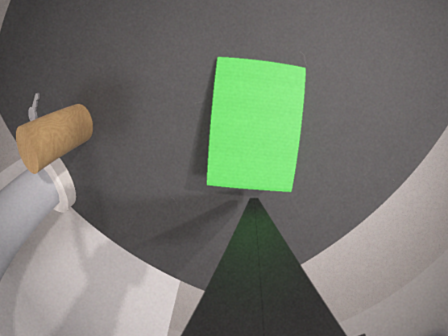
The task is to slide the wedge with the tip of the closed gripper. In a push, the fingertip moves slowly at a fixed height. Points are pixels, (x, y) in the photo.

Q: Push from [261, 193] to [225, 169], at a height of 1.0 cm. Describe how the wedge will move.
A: It slides, and turns clockwise by about 15° (seen from above).
